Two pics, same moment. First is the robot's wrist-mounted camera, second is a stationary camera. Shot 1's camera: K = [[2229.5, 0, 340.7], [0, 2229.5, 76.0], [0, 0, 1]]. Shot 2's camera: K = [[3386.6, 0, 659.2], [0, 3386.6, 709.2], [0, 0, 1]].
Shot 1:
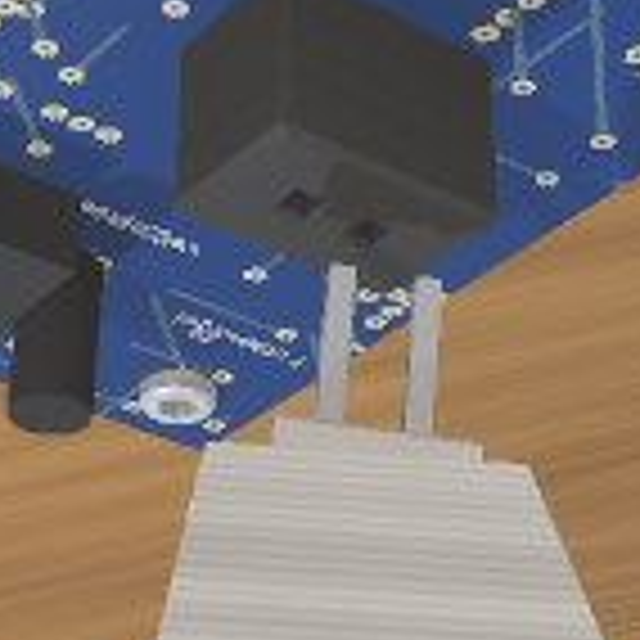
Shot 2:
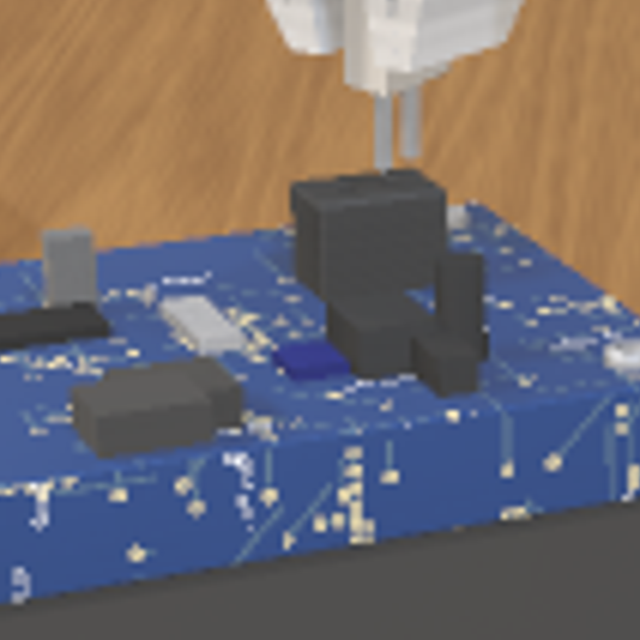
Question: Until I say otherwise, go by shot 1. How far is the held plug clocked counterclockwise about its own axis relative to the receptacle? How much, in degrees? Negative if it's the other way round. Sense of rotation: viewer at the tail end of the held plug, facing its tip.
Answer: +29

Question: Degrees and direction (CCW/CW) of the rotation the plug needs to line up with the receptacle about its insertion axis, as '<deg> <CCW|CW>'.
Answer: 29 CW

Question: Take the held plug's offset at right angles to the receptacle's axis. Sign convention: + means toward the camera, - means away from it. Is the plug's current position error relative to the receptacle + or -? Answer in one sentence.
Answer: The error is -.

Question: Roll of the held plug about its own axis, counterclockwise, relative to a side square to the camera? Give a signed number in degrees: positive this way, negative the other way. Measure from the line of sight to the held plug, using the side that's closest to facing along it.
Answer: -8
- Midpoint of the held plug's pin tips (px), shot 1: (385,276)
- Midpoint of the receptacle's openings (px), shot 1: (336,221)
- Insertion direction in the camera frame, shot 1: [0.00, -0.80, 0.60]
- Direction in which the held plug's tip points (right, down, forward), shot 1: [0.09, -0.86, 0.50]
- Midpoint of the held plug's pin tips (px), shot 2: (396,161)
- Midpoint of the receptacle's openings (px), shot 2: (368,184)
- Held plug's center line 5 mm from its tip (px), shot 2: (396,104)
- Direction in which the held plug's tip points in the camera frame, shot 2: [-0.05, 0.84, 0.54]
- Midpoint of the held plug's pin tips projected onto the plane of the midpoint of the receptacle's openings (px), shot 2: (396,181)
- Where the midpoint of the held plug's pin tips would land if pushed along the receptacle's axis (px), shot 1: (384,242)
